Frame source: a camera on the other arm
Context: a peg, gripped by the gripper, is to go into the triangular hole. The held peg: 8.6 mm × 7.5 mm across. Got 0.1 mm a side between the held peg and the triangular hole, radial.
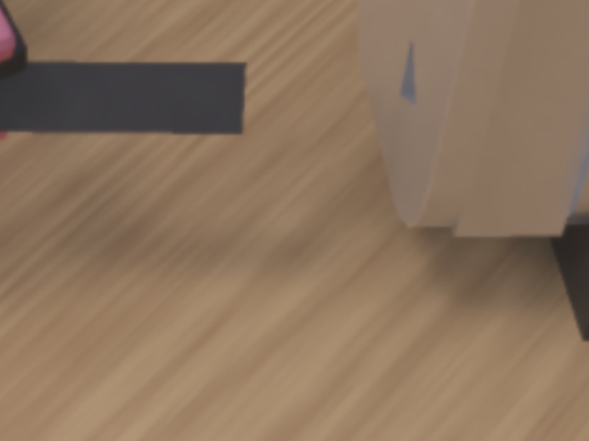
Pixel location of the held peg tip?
[241, 98]
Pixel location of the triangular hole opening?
[409, 79]
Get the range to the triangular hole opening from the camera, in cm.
27.2 cm
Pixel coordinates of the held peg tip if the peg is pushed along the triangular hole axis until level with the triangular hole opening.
[419, 93]
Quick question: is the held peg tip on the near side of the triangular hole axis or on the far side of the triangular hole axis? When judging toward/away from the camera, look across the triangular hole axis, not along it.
Near side
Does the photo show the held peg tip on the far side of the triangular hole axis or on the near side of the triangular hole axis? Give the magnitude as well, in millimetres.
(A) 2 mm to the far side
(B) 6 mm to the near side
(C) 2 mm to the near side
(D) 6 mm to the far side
B
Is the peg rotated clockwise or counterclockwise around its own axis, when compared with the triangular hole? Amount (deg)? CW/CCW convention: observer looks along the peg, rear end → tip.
Clockwise, 23°
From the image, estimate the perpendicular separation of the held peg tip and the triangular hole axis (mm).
6 mm
